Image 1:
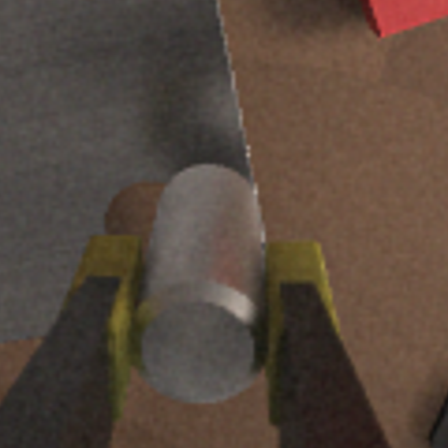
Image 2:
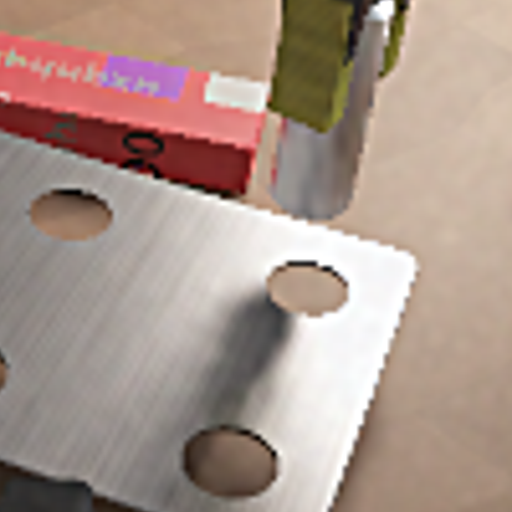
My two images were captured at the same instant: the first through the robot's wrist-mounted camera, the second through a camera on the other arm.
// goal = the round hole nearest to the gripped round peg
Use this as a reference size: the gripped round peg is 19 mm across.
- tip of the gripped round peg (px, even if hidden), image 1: x=208, y=209
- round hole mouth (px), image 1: x=150, y=225
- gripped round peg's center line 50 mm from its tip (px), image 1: x=199, y=333
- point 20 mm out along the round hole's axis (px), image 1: x=141, y=264
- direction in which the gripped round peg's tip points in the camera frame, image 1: [0.01, -0.32, 0.95]
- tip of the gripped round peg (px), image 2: x=309, y=201
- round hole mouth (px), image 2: x=308, y=287
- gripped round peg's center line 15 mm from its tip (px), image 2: x=319, y=147
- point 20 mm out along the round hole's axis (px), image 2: x=323, y=218
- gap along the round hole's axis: 1.3 cm
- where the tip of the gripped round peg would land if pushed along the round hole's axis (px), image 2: x=300, y=245
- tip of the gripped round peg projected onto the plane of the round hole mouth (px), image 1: x=210, y=187
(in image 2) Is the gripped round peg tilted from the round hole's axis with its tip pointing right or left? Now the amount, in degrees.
0 deg
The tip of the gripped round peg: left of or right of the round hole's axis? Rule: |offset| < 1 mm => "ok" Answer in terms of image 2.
left
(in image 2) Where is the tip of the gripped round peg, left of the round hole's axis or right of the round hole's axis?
left
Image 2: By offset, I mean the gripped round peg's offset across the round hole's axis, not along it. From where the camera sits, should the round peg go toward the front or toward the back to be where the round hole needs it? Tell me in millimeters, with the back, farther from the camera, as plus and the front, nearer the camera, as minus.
-15 mm
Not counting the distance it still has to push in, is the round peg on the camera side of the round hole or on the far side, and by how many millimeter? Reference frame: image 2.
On the far side, 15 mm.
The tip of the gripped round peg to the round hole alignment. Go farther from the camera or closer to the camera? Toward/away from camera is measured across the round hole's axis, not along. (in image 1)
farther
